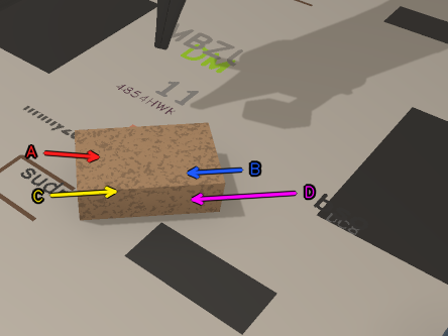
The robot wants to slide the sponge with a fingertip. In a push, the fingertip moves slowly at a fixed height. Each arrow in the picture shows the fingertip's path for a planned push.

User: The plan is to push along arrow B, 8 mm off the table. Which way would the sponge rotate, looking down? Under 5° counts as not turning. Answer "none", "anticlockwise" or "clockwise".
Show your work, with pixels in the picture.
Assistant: The push goes from (241, 169) to (189, 173).
In the picture, it goes mostly left.
The center of mass is at (145, 170). Projected to the push's height, it's at (145, 175).
The push's line passes through the center of mass.
Pushing left, through the center of mass, slides it with almost no turn.
Answer: none
